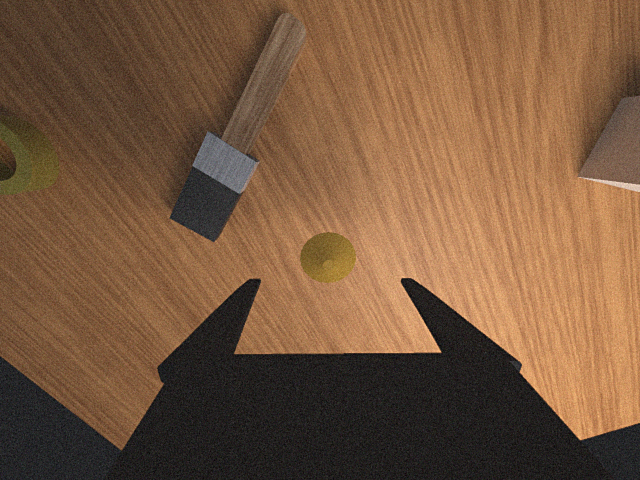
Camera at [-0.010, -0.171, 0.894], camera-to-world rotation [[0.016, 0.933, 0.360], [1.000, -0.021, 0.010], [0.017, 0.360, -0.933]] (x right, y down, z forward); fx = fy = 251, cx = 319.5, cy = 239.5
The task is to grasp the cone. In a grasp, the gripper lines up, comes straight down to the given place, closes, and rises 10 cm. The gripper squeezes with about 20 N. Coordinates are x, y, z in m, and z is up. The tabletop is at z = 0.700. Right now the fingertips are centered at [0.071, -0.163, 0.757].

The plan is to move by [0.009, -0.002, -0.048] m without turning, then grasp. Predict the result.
It slips out of the fingers as they lift.

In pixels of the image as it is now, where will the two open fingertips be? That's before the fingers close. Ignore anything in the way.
[271, 259] and [378, 259]

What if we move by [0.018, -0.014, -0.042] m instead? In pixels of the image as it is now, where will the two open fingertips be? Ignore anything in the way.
[255, 274] and [364, 273]

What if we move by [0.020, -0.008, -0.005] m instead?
[252, 302] and [383, 302]

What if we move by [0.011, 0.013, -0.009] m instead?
[284, 288] and [413, 287]

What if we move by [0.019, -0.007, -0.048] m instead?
[266, 271] and [371, 271]
